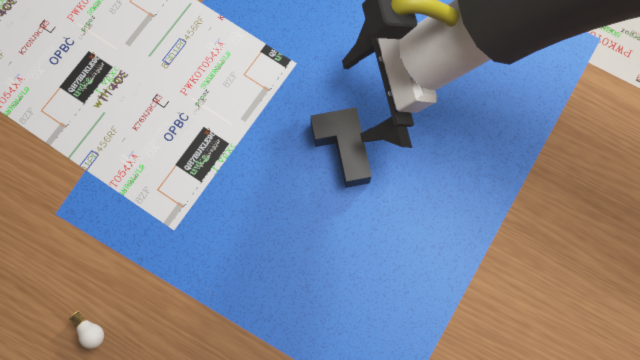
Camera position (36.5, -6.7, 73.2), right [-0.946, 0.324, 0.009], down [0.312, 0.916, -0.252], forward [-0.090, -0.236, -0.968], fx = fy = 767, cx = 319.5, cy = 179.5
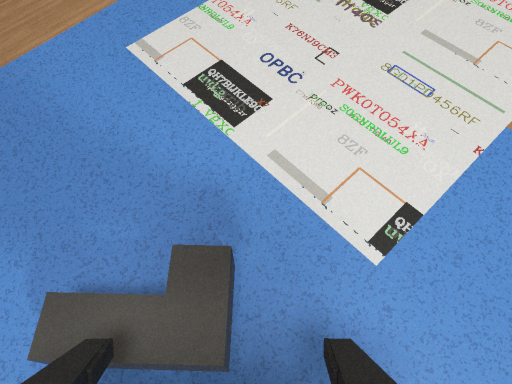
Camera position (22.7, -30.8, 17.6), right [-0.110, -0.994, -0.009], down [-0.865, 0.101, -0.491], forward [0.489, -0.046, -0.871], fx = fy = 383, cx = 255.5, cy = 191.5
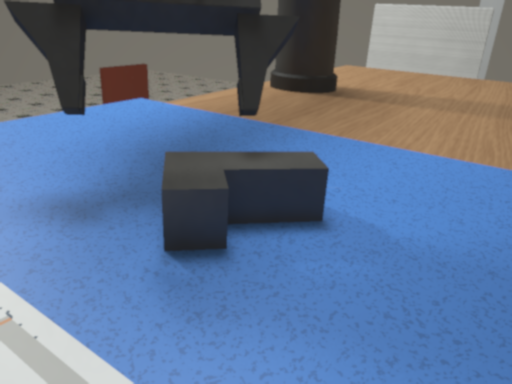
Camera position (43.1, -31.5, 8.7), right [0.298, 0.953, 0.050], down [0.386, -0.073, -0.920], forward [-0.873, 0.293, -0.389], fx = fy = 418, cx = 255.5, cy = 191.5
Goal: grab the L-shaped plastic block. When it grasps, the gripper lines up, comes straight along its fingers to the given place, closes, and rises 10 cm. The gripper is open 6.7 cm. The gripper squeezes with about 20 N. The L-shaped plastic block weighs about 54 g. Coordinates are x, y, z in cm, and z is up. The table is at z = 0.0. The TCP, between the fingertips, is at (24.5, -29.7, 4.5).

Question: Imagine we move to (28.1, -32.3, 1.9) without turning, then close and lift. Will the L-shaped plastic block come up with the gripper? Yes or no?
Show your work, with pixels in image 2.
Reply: Open fingertips: (200, 260) and (357, 260)
Their height above the table: 1.9 cm
Way in: a finger hits the L-shaped plastic block at (195, 278).
Answer: No

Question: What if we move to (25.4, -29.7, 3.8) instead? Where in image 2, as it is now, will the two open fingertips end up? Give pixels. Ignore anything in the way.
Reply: (122, 323) and (315, 323)

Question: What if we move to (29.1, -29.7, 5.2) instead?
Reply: (117, 210) and (301, 209)

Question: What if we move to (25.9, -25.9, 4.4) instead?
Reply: (4, 318) and (203, 318)

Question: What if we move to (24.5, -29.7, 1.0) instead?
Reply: (143, 359) and (310, 358)
